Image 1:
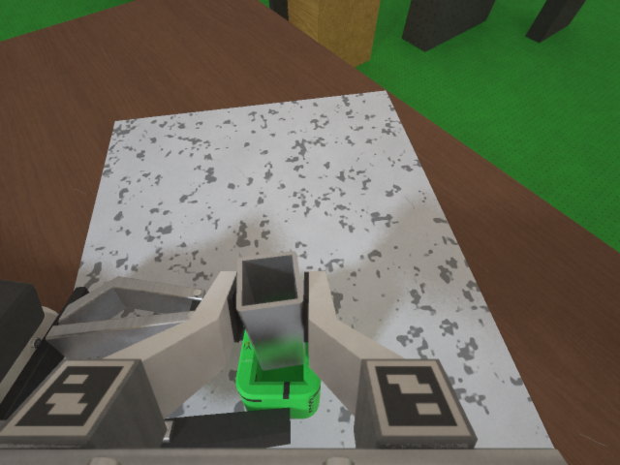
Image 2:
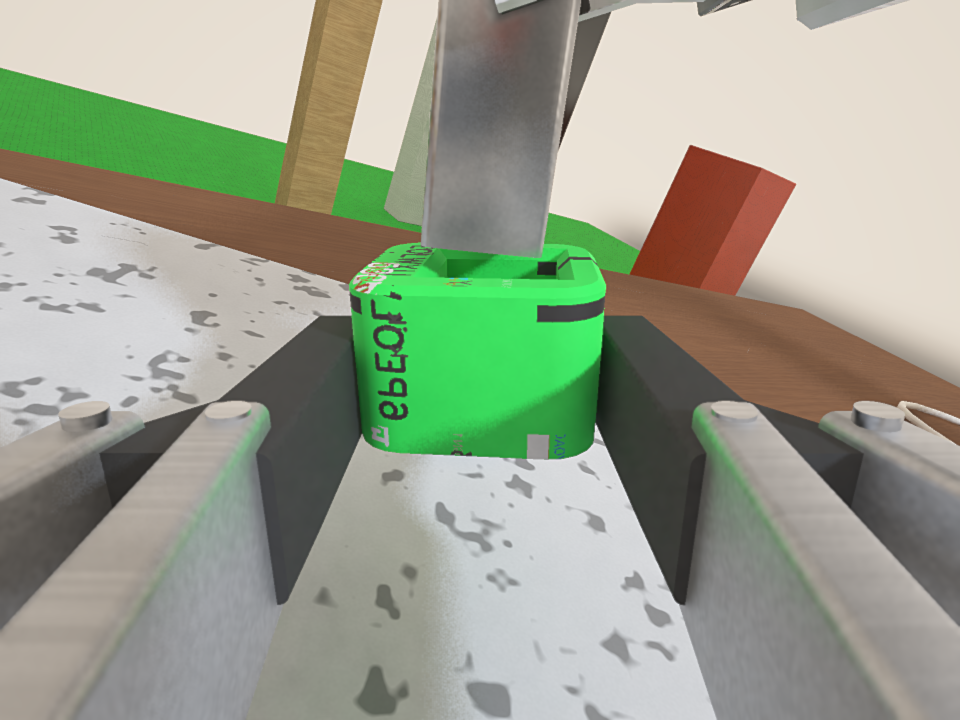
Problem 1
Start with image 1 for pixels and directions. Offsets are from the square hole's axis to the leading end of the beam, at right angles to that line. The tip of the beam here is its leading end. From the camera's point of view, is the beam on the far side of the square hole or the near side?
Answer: The far side

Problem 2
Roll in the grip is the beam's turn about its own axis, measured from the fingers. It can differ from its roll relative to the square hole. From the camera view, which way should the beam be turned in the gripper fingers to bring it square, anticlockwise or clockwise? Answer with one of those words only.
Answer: clockwise

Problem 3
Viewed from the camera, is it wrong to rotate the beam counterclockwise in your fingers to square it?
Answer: Yes

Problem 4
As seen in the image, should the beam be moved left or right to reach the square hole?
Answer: Left

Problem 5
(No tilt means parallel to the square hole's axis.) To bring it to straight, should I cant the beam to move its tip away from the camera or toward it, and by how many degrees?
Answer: Tip toward the camera, 7°

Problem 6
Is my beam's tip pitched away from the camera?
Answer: Yes.

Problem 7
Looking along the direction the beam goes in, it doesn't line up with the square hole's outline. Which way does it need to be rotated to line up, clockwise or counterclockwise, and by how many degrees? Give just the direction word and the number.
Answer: clockwise 9

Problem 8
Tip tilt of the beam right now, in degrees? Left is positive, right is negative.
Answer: -2°

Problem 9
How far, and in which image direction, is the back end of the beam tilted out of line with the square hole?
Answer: 2° to the left

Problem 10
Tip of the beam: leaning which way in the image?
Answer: Right
